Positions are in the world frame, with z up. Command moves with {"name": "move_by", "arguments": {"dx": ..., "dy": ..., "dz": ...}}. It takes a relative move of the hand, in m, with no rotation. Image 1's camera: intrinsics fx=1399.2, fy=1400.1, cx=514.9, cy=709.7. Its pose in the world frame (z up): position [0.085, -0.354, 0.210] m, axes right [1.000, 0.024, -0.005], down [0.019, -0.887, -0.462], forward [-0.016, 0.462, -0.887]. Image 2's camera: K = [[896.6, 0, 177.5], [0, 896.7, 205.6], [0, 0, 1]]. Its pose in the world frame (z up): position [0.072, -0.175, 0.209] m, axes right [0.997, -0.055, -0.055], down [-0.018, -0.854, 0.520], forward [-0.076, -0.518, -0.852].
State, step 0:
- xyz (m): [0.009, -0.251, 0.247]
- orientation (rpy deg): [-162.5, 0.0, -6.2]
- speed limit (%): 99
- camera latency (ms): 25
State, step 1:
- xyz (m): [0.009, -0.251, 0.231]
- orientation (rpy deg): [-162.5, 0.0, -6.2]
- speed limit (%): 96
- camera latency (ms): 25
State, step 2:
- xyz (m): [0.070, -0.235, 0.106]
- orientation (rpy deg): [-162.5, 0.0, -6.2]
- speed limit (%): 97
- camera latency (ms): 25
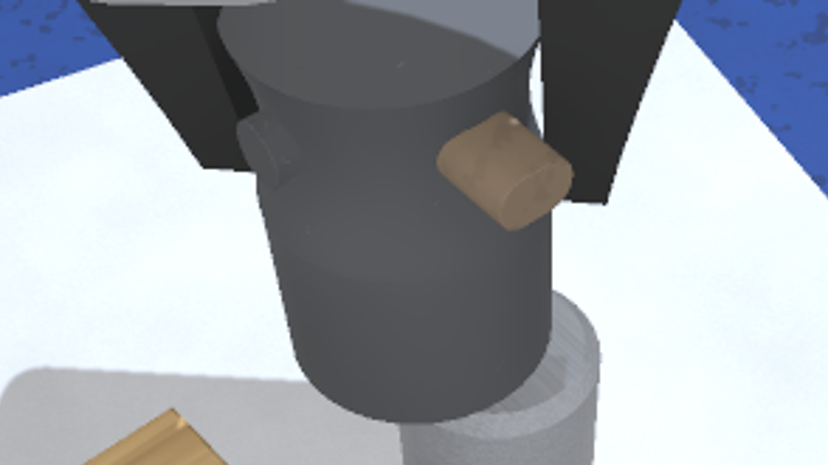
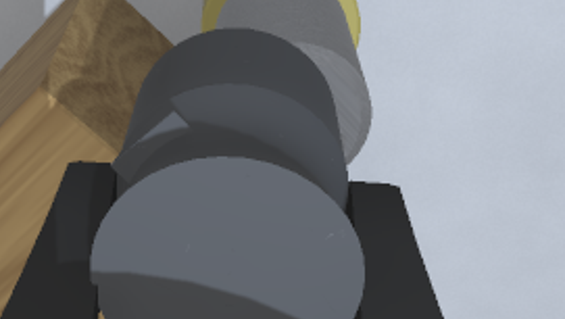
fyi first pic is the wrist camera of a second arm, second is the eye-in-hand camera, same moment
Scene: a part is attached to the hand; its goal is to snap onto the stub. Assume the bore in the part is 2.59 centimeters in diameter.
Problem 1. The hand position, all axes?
[0.070, -0.235, 0.106]
